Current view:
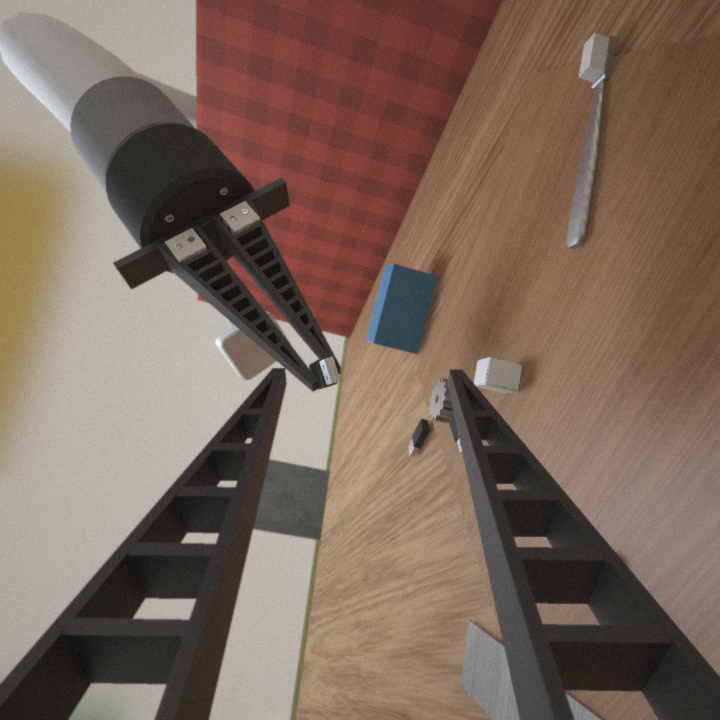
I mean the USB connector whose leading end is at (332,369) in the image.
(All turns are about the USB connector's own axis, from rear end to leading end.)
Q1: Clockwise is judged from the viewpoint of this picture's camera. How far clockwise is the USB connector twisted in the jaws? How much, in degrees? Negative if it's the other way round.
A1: 16
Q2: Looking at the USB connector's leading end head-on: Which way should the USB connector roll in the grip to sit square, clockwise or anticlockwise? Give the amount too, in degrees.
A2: anticlockwise, 16 degrees
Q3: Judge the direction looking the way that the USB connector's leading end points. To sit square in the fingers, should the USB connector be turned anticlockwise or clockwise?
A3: clockwise
